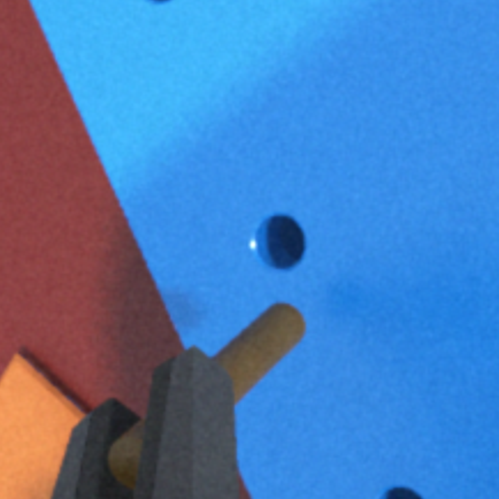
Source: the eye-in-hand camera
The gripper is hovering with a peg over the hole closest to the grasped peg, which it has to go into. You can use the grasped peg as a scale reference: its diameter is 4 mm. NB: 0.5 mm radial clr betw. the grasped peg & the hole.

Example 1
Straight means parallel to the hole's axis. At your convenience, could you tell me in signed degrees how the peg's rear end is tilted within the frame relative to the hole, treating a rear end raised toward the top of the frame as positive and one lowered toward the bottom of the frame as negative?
-9°

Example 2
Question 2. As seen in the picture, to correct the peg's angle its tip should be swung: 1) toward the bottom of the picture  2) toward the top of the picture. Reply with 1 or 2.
1

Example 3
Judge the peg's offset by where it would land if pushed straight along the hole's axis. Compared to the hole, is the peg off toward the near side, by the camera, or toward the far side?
Toward the near side, 1.1 mm.

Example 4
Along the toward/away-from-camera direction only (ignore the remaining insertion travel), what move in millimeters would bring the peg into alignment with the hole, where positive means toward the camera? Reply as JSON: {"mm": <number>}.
{"mm": -1.1}

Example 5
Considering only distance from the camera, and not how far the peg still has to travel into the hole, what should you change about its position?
Move it farther from the camera

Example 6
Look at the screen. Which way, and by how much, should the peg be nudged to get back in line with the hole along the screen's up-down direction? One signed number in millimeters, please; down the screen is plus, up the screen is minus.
-6.9 mm
